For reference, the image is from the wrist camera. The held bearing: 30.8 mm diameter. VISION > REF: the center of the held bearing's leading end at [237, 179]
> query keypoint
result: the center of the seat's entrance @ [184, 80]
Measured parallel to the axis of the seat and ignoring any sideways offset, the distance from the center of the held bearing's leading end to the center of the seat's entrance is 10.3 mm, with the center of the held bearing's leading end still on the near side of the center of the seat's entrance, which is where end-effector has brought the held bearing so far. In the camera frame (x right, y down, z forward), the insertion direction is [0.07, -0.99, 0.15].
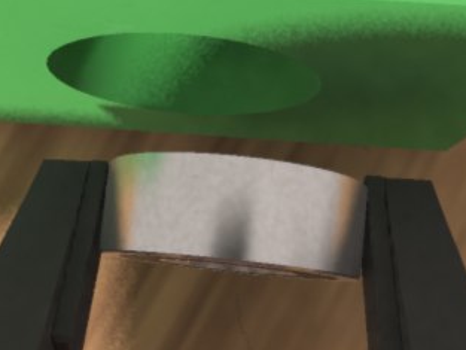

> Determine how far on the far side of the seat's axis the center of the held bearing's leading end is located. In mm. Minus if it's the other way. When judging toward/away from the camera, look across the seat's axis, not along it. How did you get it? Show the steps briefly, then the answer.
Leading end at [237, 179], seat at [184, 80]
Gap along the axis ≈ 10.3 mm
Pushed straight in, it lands at [243, 96]
Its miss has a component of 11.4 px to the far side
Scale that way ≈ 2.31 px/mm
Offset = 11.4 / 2.31 = 4.9 mm
Answer: +4.9
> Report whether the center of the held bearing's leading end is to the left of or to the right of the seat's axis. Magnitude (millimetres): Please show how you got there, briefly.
Leading end at [237, 179], seat at [184, 80]
Gap along the axis ≈ 10.3 mm
Pushed straight in, it lands at [243, 96]
Its miss has a component of 59.6 px right
Scale that way ≈ 8.39 px/mm
Offset = 59.6 / 8.39 = 7.1 mm
Answer: right, 7.1 mm
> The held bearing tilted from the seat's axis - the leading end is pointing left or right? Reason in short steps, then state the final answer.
Leading end at [237, 179]
10 mm back along its center line: [229, 262]
If it were straight, that would be at [232, 262]
The difference has a component of 3.0 px left
At about 8.44 px/mm, that's 3.0 / 8.44 = 0.4 mm
Its back end leans asin(0.4 / 10) = 2° that way, so its leading end points right
Answer: right
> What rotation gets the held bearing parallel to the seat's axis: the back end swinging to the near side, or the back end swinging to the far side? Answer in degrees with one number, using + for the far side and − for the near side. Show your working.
If it were straight, the held bearing would be seen about 81° from end-on
It's seen about 81° from end-on
Its back end leans 81 - 81 = 0°
Answer: 0
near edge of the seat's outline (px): [181, 33]
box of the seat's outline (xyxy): [47, 32, 321, 114]
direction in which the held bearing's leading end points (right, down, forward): [0.11, -0.98, 0.14]
